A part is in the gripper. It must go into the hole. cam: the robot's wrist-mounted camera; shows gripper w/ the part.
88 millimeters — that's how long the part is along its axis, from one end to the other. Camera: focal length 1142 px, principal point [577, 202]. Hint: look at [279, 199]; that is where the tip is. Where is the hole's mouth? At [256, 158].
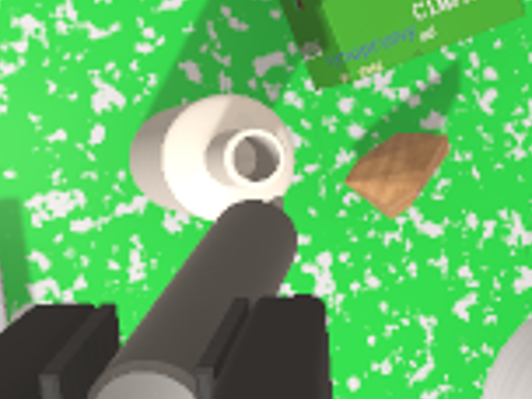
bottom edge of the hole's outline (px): [256, 181]
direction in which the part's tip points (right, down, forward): [-0.09, -0.28, 0.96]
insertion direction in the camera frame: [-0.45, -0.03, 0.89]
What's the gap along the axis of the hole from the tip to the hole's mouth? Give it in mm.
Can't tell exactly from nearly end-on: probably 0 to 22 mm. A look from the side would settle it.
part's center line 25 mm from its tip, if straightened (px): [312, 204]
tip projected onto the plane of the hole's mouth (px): [261, 197]
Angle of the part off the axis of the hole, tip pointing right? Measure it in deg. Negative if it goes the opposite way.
21
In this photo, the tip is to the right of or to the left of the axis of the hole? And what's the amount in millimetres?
1 mm right
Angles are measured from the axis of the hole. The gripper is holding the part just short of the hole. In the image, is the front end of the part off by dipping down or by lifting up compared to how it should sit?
up
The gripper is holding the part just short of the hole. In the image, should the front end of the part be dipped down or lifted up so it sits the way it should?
down
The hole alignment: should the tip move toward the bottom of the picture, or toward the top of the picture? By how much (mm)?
8 mm up
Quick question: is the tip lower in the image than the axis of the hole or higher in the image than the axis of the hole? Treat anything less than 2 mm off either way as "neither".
lower
